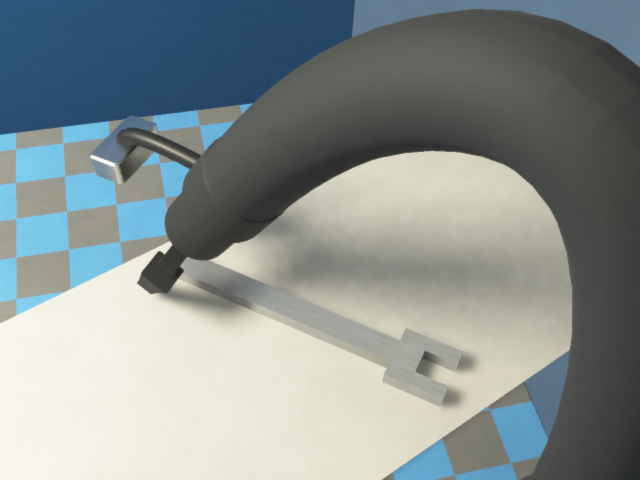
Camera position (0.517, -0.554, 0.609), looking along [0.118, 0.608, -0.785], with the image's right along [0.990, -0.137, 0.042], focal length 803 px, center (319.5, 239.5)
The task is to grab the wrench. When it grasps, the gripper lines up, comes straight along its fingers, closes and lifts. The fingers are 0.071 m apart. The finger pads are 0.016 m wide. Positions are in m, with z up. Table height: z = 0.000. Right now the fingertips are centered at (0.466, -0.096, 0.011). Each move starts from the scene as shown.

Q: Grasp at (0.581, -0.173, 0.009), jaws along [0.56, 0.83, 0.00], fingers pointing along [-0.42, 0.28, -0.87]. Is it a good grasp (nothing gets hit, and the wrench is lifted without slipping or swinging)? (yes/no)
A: yes

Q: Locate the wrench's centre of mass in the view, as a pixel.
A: (318, 322)

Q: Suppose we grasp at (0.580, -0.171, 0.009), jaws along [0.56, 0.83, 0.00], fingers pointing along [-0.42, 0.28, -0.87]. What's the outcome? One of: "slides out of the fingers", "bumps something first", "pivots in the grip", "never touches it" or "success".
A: success

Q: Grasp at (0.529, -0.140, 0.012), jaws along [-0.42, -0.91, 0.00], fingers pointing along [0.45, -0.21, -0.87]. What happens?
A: It swings in the fingers, since they grip too far from its center of mass.

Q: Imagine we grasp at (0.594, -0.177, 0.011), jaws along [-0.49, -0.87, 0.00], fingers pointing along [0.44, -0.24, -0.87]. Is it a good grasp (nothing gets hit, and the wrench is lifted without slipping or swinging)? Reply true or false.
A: true

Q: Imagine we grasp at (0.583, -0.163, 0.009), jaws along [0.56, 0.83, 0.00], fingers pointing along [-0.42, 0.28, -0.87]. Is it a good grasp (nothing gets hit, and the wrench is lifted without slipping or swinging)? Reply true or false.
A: true
